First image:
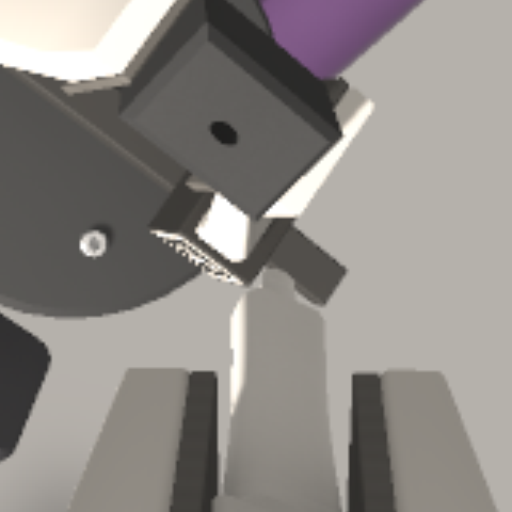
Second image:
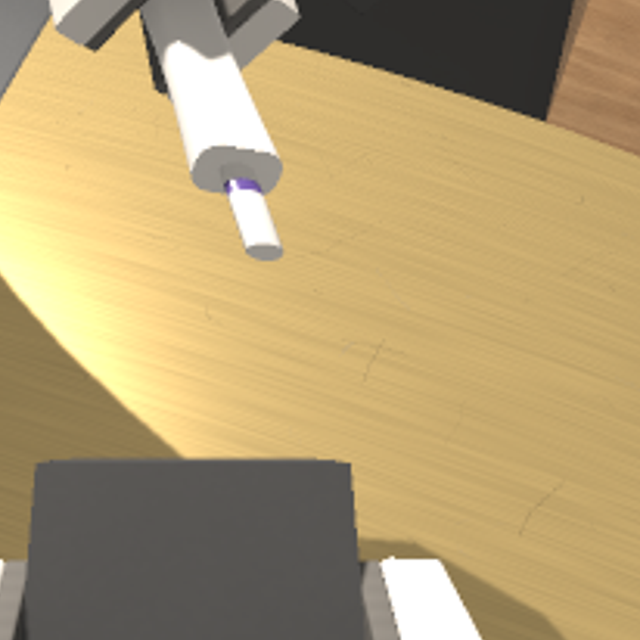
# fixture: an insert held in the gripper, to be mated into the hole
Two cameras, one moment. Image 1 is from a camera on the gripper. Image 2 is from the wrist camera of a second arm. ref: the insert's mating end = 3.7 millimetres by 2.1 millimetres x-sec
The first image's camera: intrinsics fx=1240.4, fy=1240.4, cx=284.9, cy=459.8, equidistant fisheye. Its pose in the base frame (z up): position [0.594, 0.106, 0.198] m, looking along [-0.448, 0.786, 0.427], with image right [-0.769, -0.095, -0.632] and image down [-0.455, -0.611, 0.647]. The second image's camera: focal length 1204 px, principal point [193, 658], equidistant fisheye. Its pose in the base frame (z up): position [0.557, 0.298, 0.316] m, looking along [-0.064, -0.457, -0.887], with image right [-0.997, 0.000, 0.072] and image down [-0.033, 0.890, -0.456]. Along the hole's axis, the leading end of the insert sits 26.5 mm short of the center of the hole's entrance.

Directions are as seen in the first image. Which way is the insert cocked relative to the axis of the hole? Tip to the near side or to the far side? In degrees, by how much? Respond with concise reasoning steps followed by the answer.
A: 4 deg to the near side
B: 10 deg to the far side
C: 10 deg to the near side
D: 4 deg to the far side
If it were straight, the insert would be seen about 30° from end-on
It's seen about 20° from end-on
Its rear end leans 30 - 20 = 10° to the near side, so its tip points to the far side
=> B
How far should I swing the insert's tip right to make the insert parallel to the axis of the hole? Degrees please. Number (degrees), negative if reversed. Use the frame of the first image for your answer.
-4
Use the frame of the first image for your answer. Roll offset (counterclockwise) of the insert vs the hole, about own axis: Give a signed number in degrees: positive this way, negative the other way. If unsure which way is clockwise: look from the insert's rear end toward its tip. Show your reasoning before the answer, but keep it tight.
Across its tip, its midline runs from [262, 272] to [293, 285]
Matched to the hole, that would run from [265, 268] to [290, 290]
So it's rolled about 18° counterclockwise
=> +18
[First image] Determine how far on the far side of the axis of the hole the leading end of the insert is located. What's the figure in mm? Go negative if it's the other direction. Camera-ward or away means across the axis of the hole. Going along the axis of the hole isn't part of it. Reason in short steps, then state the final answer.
The first image: tip at [278, 279], hole at [224, 133]
The second image: tip at [265, 252], hole at [186, 501]
Let g be the gap along the axis, d the offset away from the first image's camera, and s the offset to the right in the first image
s ≈ 3.4 mm
In the first image it looks 15.9 mm out along the axis: 0.39 g + 0.92 d - 0.03 s = 15.9
In the second image it looks 22.6 mm out along the axis: 0.82 g + 0.36 d - 0.44 s = 22.6
Solving: g = 26.7 mm, d = 6.1 mm
=> +6.1
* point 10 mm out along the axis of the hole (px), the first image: [228, 166]
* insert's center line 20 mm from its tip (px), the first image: [279, 355]
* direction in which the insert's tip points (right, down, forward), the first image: [-0.01, -0.48, 0.88]
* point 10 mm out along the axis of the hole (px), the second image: [186, 401]
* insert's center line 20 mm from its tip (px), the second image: [222, 130]
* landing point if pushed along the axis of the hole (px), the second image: [277, 492]
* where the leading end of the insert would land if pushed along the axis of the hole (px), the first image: [259, 174]
